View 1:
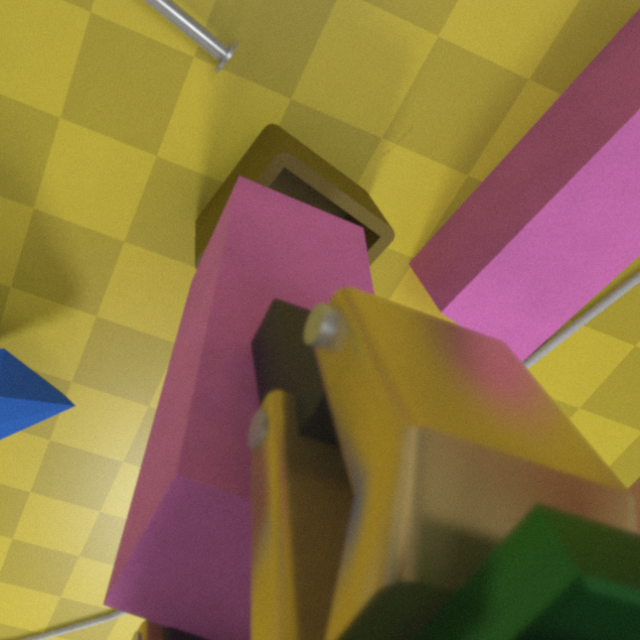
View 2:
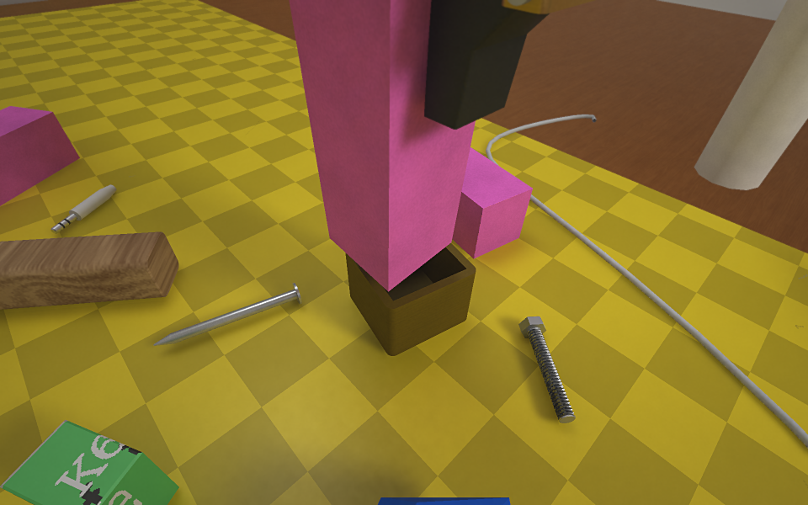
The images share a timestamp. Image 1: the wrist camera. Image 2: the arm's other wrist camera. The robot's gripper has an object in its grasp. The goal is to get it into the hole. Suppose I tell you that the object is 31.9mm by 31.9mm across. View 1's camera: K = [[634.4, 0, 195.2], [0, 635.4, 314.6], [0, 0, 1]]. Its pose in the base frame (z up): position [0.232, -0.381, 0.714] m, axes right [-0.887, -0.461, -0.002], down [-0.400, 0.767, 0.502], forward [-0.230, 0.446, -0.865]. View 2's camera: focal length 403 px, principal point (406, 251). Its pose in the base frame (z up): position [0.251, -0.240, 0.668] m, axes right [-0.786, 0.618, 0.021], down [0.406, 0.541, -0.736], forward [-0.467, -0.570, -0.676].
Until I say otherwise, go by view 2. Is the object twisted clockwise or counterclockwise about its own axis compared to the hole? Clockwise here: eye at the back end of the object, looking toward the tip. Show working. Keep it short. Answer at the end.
Across its tip, its midline runs from (357, 263) to (420, 219)
Matched to the hole, that would run from (351, 256) to (427, 225)
So it's rolled about 14° counterclockwise
So: counterclockwise
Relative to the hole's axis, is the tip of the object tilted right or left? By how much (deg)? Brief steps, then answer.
Tip at (390, 240)
50 mm back along its center line: (392, 122)
If it were straight, that would be at (389, 108)
The difference has a component of 3.1 px right
At about 3.58 px/mm, that's 3.1 / 3.58 = 0.9 mm
Its back end leans asin(0.9 / 50) = 1° that way, so its tip points left
So: 1° left
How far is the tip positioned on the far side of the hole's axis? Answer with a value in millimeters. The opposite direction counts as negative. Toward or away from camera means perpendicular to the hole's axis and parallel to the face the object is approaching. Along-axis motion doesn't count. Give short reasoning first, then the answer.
View 2: tip at (390, 240), hole at (408, 257)
View 1: tip at (273, 256), hole at (293, 250)
Let g be the gap along the axis, d the offset away from view 2's camera, and s the offset to the right in view 2
s ≈ -7.1 mm
In view 2 it looks 6.2 mm out along the axis: 0.73 g + 0.69 d + 0.02 s = 6.2
In view 1 it looks -5.2 mm across the axis (right is positive): 1.0 d + 0.07 s = -5.2
Solving: g = 13.1 mm, d = -4.7 mm
So: -4.7
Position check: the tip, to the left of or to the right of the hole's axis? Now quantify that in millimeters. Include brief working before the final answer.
Tip at (390, 240), hole at (408, 257)
Gap along the axis ≈ 13.2 mm
Pushed straight in, it lands at (390, 265)
Its miss has a component of 17.8 px left
Scale that way ≈ 2.52 px/mm
Offset = 17.8 / 2.52 = 7.1 mm
So: 7.1 mm left
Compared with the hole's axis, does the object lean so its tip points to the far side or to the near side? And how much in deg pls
9° to the far side
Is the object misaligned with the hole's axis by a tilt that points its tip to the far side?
yes
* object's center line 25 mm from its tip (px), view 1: (268, 312)
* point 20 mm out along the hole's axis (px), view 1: (304, 285)
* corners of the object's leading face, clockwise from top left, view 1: (239, 175), (363, 227), (302, 326), (191, 281)
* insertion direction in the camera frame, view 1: [0.00, -0.50, 0.86]
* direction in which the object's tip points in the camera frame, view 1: [0.14, -0.57, 0.81]
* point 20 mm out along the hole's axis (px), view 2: (410, 218)
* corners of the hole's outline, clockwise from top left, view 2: (353, 247), (421, 222), (466, 268), (393, 301)
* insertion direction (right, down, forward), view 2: [-0.02, 0.74, 0.68]
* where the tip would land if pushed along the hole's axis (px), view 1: (267, 235)
